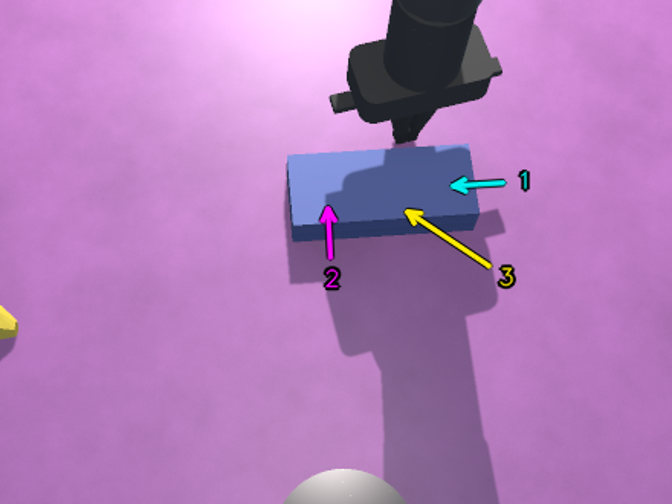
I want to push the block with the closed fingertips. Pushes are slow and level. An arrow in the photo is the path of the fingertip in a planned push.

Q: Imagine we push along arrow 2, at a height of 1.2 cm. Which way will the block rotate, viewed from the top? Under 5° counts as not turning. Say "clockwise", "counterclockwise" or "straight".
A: clockwise
